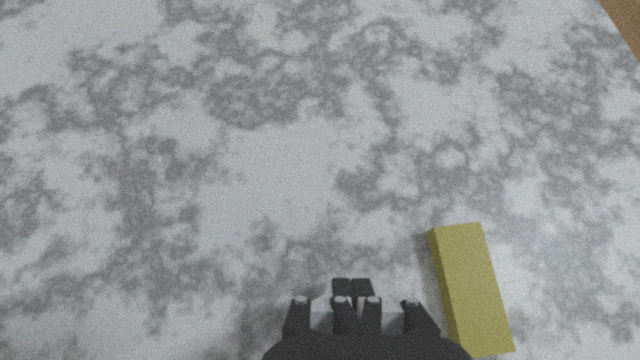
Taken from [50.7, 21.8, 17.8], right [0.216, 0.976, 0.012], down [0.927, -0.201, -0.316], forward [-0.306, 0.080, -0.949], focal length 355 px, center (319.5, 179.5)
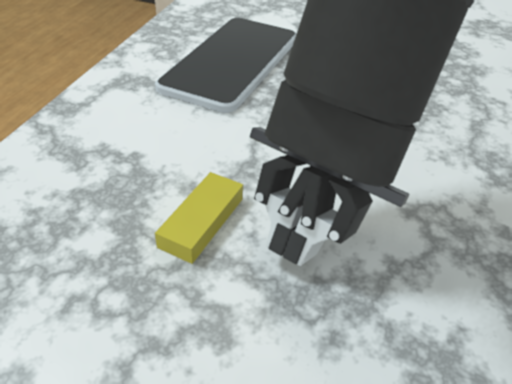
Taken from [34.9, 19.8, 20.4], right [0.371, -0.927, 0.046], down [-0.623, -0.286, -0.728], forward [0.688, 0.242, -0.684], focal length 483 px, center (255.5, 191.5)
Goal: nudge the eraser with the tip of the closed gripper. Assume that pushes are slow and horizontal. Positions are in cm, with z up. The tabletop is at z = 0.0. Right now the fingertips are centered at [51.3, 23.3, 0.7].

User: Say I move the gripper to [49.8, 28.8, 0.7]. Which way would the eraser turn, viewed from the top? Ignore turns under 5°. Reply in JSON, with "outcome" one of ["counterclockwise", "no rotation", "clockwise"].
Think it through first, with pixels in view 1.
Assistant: The push goes from [350, 303] to [453, 245].
In view 1, it goes mostly right.
The center of mass is at [467, 286].
The push's line passes above the center of mass.
Pushing right, above the center of mass, turns it clockwise.
Answer: {"outcome": "clockwise"}

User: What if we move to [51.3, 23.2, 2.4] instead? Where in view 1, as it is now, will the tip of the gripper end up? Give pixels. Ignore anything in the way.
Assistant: [350, 304]

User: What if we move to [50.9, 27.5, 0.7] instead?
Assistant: [433, 274]
